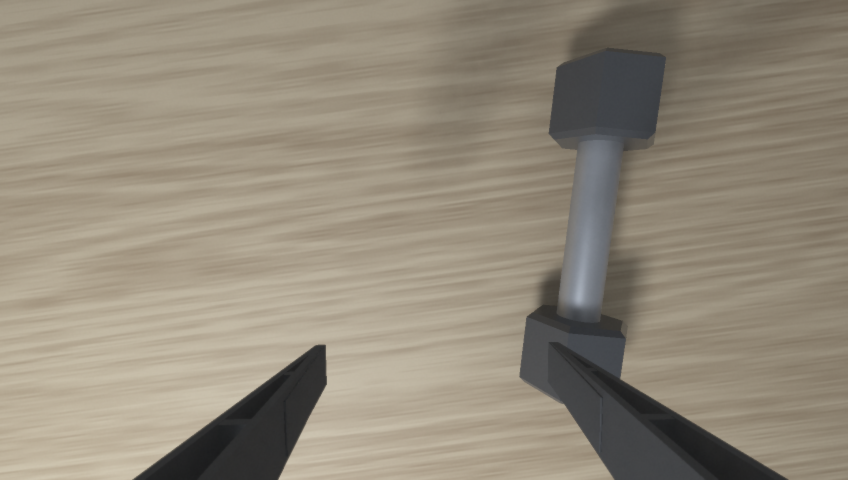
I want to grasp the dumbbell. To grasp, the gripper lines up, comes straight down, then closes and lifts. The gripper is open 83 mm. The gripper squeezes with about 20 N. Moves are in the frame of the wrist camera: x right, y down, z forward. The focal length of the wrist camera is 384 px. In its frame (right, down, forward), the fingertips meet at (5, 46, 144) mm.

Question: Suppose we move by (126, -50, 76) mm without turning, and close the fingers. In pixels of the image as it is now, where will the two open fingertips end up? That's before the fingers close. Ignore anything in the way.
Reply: (579, 234) and (724, 233)

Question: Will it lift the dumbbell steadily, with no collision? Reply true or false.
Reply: false

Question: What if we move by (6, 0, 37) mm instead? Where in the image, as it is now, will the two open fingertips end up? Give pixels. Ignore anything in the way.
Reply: (360, 339) and (536, 337)

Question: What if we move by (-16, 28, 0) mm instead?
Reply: (282, 439) and (504, 437)

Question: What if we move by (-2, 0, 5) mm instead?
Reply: (323, 361) and (537, 358)

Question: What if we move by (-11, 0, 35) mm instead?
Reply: (322, 340) and (501, 338)
